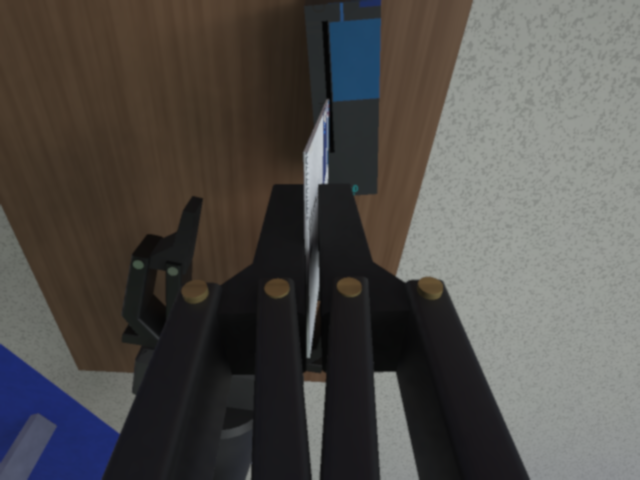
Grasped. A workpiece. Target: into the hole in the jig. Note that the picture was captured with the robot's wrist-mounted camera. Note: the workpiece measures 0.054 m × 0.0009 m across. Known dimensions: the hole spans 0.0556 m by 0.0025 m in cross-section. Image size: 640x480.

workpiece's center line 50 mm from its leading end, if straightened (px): (330, 232)
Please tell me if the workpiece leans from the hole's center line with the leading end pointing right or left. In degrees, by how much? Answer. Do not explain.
right, 3.6°
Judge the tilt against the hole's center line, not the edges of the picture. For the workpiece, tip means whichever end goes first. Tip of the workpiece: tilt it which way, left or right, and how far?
3.6° to the left
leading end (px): (326, 165)
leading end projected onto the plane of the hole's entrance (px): (326, 145)
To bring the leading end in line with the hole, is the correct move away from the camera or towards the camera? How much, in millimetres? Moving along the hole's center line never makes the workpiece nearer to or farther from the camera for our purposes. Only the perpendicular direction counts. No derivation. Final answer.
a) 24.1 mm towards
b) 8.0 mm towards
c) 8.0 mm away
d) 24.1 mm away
a
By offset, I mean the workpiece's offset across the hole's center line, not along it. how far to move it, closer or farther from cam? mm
closer, 24.1 mm
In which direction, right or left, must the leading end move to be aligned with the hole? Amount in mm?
right, 2.8 mm
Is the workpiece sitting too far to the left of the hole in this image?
Yes
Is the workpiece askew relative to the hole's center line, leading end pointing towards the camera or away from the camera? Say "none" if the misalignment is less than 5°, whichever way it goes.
away
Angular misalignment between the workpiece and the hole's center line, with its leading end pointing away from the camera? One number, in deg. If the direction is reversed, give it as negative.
9.7
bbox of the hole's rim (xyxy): [321, 20, 334, 153]
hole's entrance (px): (328, 93)
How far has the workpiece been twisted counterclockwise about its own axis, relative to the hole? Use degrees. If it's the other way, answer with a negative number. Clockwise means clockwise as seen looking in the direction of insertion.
-4.2
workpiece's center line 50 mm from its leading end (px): (318, 210)
